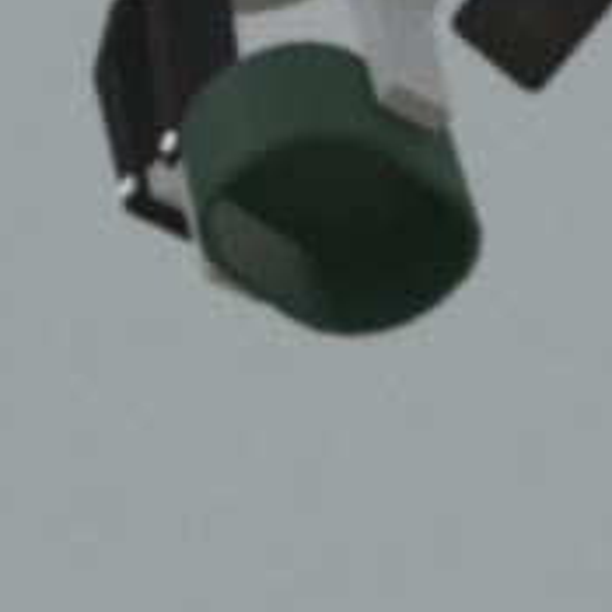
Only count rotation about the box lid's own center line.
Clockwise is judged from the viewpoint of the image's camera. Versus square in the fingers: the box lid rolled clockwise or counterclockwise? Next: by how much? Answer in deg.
Clockwise, 7 deg
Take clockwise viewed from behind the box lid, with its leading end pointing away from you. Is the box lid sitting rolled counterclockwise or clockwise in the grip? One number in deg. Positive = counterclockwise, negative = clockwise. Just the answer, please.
7
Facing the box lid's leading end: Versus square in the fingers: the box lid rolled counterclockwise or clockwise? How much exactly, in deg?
Clockwise, 7 deg
